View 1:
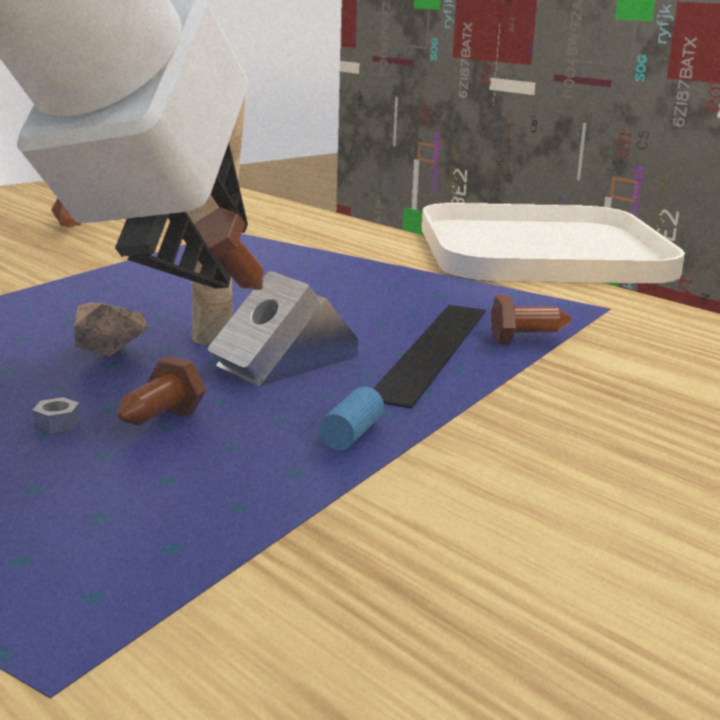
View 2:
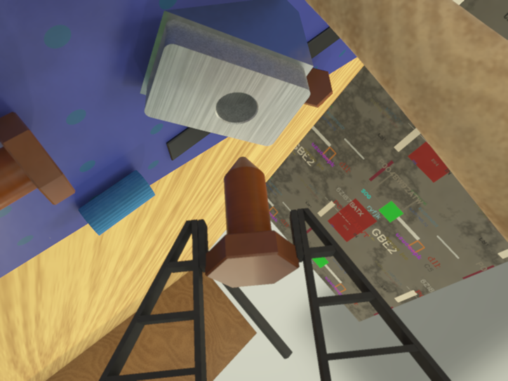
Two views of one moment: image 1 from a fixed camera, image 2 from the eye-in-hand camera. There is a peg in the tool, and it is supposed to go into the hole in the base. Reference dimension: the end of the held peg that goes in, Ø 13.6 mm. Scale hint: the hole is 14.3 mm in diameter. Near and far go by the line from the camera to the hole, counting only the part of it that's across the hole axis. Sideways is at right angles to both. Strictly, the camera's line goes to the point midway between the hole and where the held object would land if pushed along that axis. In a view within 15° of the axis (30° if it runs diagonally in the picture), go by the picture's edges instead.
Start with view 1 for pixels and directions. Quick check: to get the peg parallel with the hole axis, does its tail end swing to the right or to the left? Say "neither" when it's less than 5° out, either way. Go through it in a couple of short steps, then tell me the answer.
Leading end at x=260, y=287
30 mm back along its center line: x=223, y=245
If it were straight, that would be at x=223, y=245
The difference has a component of 0.0 px to the right
At about 2.31 px/mm, that's 0.0 / 2.31 = 0.0 mm
Its tail end leans asin(0.0 / 30) = 0° that way
So: neither
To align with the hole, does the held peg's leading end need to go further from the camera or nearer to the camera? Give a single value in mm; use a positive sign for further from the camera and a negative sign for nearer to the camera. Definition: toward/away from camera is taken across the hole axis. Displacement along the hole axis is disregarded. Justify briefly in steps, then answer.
View 1: leading end at x=260, y=287, hole at x=264, y=311
View 2: leading end at x=242, y=159, hole at x=236, y=109
Let g be the gap along the axis, d the offset away from view 1's camera, and s the offset to the right in view 1
s ≈ 5.8 mm
In view 1 it looks 9.6 mm out along the axis: 0.78 g + 0.62 d = 9.6
In view 2 it looks 16.8 mm out along the axis: 0.7 g - 0.5 d + 0.51 s = 16.8
Solving: g = 16.2 mm, d = -4.9 mm
So: +4.9
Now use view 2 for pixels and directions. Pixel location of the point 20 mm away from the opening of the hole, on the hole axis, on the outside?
x=240, y=154
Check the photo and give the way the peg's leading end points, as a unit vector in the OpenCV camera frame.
[-0.09, -0.83, 0.55]
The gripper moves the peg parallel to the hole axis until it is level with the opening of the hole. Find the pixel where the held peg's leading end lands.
x=239, y=124
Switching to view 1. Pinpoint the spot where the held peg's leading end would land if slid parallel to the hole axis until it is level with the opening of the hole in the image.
x=278, y=308
